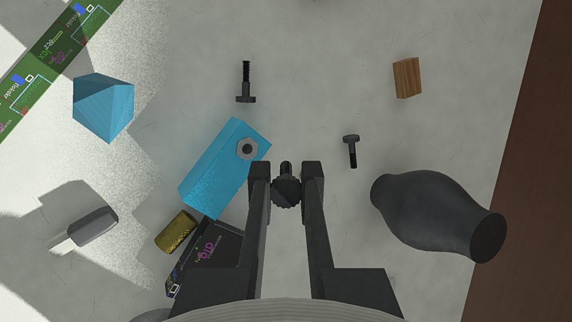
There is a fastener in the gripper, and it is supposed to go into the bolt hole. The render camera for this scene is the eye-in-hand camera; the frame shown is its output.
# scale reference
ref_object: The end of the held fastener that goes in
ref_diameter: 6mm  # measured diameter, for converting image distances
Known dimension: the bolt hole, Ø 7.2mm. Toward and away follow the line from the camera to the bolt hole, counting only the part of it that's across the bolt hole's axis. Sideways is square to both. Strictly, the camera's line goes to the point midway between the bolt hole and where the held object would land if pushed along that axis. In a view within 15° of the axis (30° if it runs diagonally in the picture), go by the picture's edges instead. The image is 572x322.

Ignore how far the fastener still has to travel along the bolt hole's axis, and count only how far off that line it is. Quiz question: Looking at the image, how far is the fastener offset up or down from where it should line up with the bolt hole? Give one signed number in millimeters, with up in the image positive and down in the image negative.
+3.3 mm
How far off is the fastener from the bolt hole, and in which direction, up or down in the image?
3.3 mm up
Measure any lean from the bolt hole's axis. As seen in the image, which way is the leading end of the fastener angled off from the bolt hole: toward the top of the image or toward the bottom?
top
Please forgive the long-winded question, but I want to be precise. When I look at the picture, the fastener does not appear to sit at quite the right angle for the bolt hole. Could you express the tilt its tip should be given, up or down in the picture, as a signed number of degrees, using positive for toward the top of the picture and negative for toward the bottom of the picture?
-21°
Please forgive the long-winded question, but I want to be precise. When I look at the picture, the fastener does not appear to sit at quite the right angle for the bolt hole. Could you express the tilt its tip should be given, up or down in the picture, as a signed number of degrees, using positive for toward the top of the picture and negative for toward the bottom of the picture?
-21°
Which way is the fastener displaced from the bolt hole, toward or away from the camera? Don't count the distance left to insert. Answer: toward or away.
toward
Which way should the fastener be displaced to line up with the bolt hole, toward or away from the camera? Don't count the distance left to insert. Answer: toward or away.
away
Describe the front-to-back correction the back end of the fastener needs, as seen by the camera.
Leaning away from the camera
